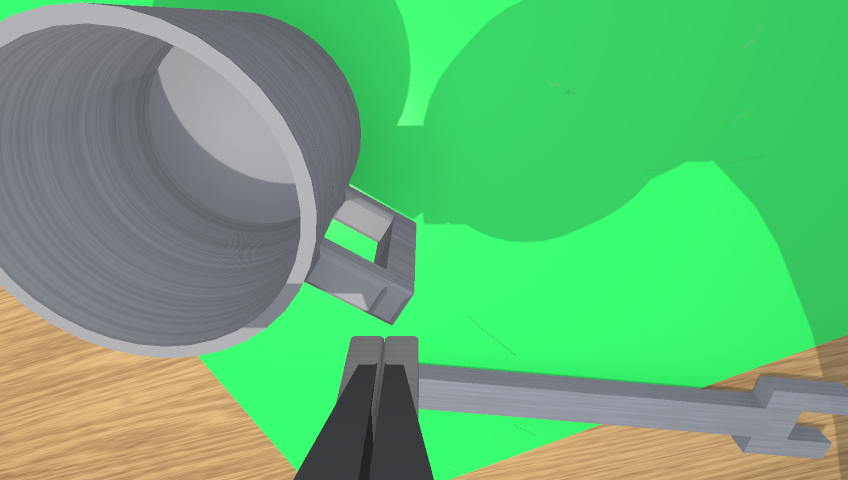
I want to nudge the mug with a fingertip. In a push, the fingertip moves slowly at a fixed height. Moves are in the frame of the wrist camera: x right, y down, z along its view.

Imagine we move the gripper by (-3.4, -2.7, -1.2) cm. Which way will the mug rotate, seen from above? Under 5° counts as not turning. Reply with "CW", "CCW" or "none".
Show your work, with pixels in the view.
The push goes from (385, 361) to (240, 262).
In the view, it goes mostly left.
The center of mass is at (235, 162). Projected to the push's height, it's at (167, 213).
The push's line passes through the center of mass.
Pushing left, through the center of mass, slides it with almost no turn.
Answer: none

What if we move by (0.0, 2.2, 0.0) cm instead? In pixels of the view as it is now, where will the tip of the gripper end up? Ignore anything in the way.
(385, 444)

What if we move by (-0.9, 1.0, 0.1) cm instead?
(350, 396)

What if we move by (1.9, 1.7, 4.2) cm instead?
(448, 380)
